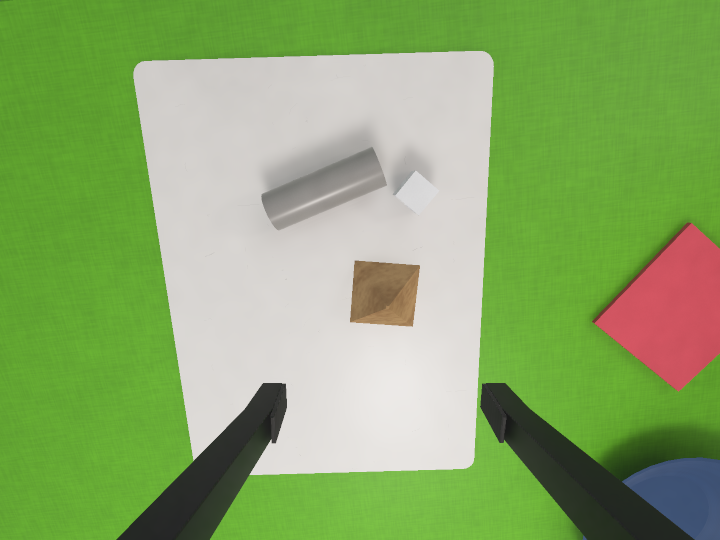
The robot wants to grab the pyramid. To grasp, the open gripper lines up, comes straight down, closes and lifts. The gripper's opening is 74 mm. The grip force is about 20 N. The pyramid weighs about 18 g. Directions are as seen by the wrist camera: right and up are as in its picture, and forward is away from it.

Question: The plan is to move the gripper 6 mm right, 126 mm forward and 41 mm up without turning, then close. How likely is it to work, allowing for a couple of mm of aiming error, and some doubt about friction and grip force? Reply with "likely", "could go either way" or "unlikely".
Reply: unlikely
